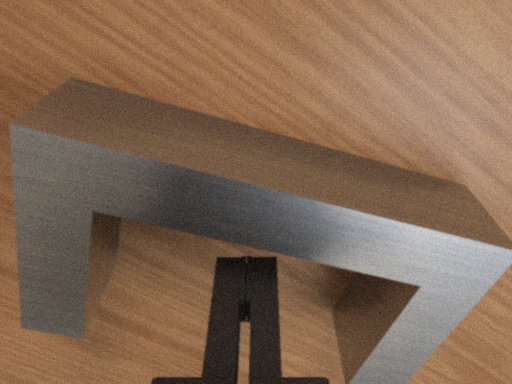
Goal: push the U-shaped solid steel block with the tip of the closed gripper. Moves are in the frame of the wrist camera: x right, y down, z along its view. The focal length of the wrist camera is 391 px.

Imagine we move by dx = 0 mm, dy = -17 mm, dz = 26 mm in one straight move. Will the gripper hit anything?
Yes
